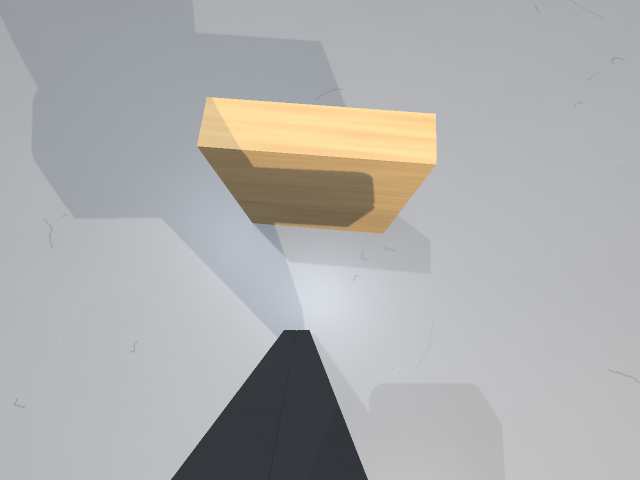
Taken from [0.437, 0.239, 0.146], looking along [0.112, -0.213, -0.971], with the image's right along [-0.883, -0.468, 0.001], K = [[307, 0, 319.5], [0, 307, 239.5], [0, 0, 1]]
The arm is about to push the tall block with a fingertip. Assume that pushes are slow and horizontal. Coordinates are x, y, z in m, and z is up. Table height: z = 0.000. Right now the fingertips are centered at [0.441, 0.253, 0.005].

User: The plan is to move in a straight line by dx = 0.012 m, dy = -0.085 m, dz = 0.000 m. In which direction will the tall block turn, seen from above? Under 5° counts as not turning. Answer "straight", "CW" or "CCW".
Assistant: CCW
